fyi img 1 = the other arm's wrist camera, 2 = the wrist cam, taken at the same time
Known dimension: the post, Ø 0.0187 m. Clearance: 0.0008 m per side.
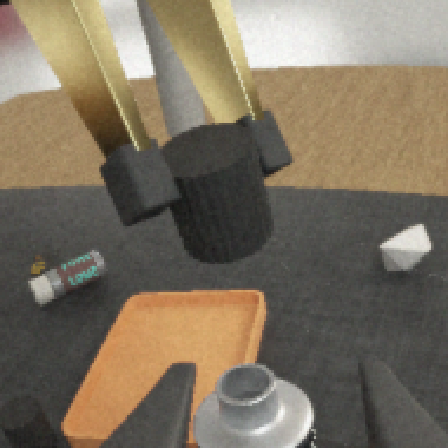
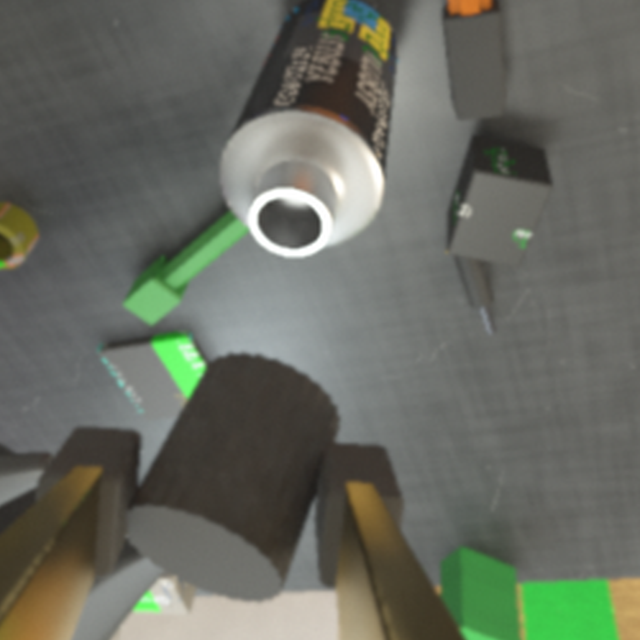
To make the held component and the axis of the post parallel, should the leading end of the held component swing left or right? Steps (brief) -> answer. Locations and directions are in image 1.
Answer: Leading end at (228, 232)
20 mm back along its center line: (209, 169)
If it were straight, that would be at (215, 162)
The difference has a component of 7.6 px left
At about 4.12 px/mm, that's 7.6 / 4.12 = 1.8 mm
Its back end leans asin(1.8 / 20) = 5° that way, so its leading end points right
Final answer: left
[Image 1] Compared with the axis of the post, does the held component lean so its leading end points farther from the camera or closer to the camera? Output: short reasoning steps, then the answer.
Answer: Leading end at (228, 232)
20 mm back along its center line: (209, 169)
If it were straight, that would be at (215, 162)
The difference has a component of 5.1 px closer to the camera
At about 1.41 px/mm, that's 5.1 / 1.41 = 3.6 mm
Its back end leans asin(3.6 / 20) = 10° that way, so its leading end points farther from the camera
Final answer: farther
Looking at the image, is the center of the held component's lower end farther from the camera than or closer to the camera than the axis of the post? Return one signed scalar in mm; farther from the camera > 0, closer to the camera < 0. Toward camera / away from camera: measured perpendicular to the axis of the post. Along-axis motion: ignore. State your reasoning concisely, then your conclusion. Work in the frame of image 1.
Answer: Image 1: leading end at (228, 232), post at (245, 382)
Image 2: leading end at (270, 402), post at (289, 223)
Let g be the gap along the axis, d the offset away from image 1's camera, and s the offset to the right in image 1
s ≈ 3.2 mm
In image 1 it looks 39.1 mm out along the axis: 0.75 g + 0.66 d - 0.01 s = 39.1
In image 2 it looks 29.1 mm out along the axis: 0.63 g - 0.68 d + 0.39 s = 29.1
Solving: g = 48.6 mm, d = 4.1 mm
Final answer: 4.1
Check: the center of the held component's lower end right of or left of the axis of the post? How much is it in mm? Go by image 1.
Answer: 3.2 mm right
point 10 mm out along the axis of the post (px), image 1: (240, 357)
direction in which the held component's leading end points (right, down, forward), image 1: [0.20, 0.64, 0.74]
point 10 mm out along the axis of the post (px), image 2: (281, 252)
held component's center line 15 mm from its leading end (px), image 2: (233, 483)
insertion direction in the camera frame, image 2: [0.12, -0.58, 0.80]
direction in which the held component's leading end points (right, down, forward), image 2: [0.31, -0.61, 0.73]
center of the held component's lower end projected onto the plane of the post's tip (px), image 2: (312, 222)
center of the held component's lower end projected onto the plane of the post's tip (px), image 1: (253, 372)
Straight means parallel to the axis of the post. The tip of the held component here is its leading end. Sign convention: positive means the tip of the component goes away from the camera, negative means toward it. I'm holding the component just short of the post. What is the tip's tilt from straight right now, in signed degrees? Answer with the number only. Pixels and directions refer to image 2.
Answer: -6
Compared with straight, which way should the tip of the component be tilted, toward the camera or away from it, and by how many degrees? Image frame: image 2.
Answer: Away from the camera, 6°
